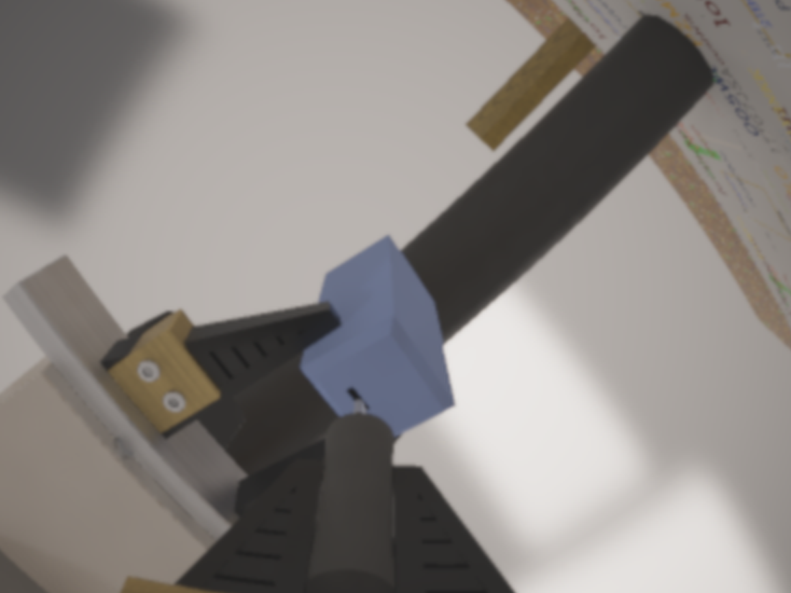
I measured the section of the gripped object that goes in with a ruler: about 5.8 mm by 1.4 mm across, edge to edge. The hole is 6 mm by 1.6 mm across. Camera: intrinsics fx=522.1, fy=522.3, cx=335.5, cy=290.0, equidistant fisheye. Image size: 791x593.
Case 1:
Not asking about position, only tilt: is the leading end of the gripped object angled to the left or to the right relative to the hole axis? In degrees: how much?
0.0 deg

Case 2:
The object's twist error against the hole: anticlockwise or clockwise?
The twist error is clockwise.

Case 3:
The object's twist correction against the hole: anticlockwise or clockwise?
The twist correction is anticlockwise.

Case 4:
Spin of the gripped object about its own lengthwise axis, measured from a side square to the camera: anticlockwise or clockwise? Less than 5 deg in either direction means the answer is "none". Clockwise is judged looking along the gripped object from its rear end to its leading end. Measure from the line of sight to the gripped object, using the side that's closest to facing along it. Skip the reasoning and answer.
Anticlockwise

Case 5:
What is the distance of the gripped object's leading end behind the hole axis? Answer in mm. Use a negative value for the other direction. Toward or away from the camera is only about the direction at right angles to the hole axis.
-2.7

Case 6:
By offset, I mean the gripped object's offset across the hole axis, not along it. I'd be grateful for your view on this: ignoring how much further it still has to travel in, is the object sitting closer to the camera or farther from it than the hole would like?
closer

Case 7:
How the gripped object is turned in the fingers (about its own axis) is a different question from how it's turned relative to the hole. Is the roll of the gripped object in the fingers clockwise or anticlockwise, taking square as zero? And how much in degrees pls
Anticlockwise, 14.2 deg

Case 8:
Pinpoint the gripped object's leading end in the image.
(361, 413)

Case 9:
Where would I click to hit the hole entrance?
(358, 399)

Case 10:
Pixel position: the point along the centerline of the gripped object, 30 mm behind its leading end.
(352, 552)

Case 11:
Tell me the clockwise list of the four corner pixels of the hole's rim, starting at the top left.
(345, 390), (352, 386), (370, 408), (363, 412)

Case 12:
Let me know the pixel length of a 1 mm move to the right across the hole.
5.4

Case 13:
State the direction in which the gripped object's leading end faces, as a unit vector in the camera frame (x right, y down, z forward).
[0.08, -0.39, 0.92]

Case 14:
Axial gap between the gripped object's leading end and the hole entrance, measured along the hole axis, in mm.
7.8 mm

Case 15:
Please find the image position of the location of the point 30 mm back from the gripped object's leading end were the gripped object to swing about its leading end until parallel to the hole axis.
(352, 552)

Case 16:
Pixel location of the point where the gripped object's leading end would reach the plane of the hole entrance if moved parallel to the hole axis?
(363, 387)

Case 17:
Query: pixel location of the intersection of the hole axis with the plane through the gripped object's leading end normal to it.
(356, 425)
